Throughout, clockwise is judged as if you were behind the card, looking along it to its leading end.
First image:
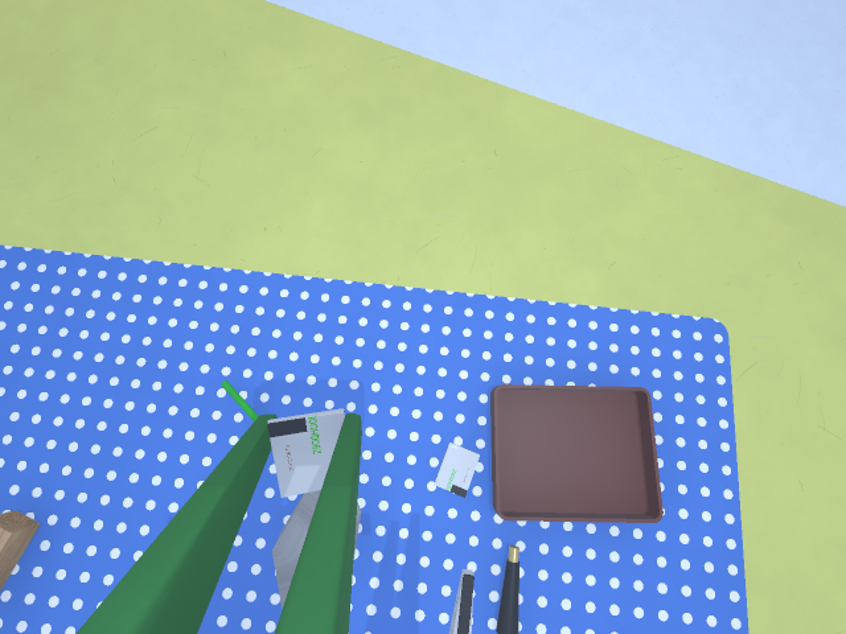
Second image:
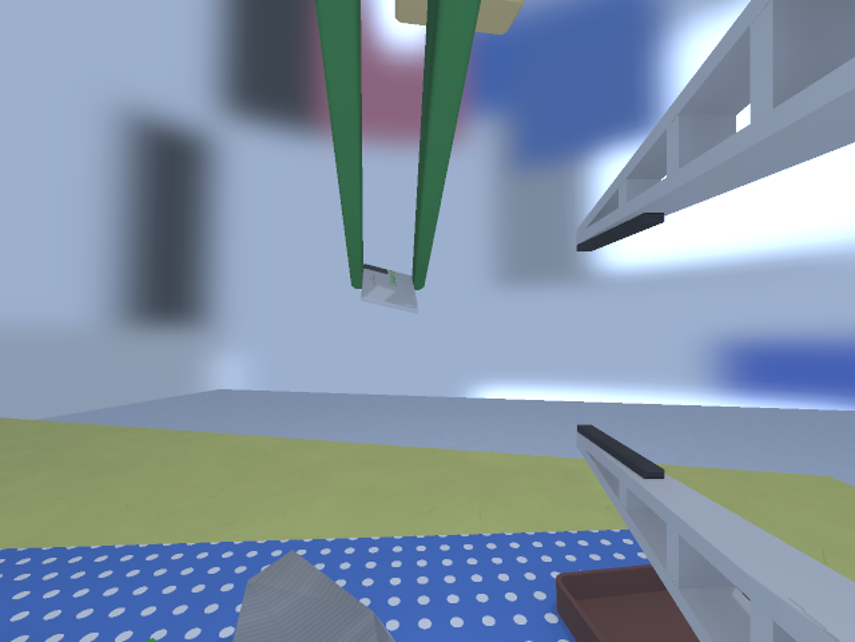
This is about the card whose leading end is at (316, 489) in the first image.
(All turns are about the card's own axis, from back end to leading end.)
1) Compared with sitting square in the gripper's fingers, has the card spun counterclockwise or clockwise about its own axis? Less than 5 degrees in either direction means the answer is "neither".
Counterclockwise

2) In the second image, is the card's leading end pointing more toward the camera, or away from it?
Toward

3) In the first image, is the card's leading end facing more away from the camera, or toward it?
Away

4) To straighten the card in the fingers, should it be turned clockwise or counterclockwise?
Clockwise
